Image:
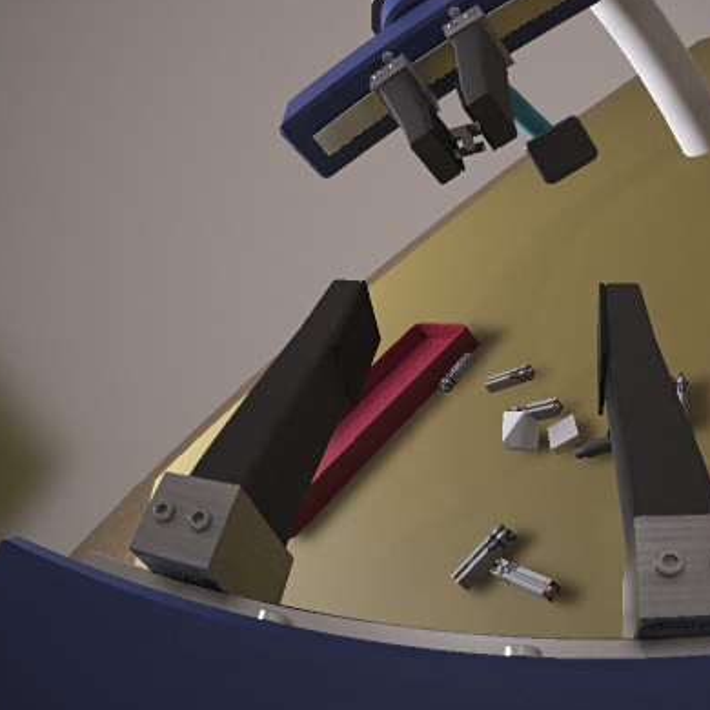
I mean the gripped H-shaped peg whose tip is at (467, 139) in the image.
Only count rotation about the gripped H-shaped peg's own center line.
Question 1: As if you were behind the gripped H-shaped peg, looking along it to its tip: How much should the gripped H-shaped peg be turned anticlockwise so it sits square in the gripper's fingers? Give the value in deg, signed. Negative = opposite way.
-18

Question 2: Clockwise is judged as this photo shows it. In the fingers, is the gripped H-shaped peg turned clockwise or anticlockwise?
clockwise

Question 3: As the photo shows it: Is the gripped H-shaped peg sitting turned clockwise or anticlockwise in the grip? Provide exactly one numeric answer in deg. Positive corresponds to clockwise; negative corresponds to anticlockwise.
18

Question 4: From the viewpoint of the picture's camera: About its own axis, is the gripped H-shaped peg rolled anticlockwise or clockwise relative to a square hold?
clockwise
